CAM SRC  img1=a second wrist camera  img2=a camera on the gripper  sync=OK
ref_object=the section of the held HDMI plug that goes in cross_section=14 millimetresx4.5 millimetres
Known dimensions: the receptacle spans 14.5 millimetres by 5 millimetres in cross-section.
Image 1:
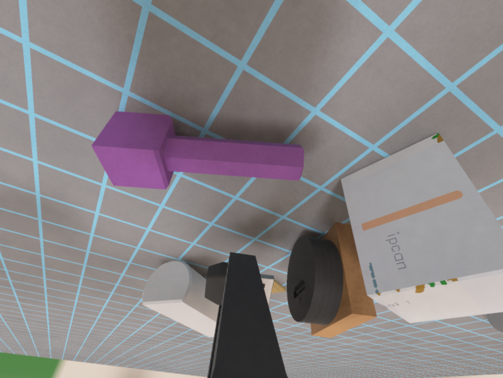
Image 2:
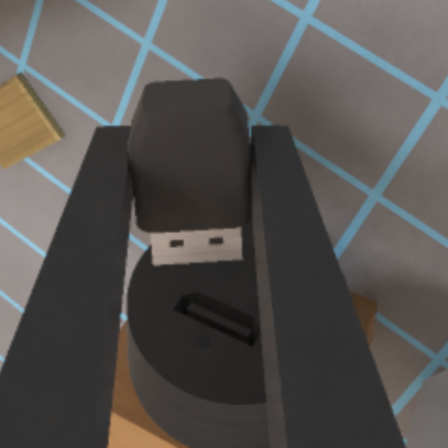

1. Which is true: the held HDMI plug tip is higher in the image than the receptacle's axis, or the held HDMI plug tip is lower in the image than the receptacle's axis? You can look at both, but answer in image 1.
Lower
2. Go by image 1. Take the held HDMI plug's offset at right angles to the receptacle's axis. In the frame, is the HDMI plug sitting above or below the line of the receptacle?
Below
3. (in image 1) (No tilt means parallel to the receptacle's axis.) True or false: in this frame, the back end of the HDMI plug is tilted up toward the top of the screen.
False
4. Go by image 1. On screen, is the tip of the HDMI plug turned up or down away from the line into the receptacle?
up
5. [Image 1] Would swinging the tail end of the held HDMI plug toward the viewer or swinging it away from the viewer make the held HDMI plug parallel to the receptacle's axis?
Toward
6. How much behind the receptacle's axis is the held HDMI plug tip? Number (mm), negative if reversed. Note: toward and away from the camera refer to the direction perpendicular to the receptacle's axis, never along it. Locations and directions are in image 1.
3.7
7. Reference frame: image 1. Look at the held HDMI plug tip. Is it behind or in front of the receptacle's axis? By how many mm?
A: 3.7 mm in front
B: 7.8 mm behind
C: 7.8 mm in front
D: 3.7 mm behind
D
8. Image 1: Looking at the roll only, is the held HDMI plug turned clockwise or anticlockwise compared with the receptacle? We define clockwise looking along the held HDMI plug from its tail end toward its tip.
Anticlockwise
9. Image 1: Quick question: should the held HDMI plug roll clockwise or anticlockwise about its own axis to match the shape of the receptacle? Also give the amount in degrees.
Clockwise, 28 degrees
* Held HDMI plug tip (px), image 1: [271, 288]
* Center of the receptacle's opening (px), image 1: [298, 288]
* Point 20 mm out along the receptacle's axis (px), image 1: [255, 282]
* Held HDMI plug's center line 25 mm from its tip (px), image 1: [217, 282]
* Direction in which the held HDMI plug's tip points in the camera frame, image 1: [0.99, 0.12, 0.06]
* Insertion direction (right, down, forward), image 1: [0.98, 0.17, 0.12]
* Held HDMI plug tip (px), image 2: [198, 252]
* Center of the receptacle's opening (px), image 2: [219, 315]
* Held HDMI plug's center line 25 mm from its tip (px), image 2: [188, 121]
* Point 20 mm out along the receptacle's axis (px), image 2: [222, 221]
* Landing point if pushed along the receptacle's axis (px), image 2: [197, 306]
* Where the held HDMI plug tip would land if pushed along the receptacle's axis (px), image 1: [295, 291]
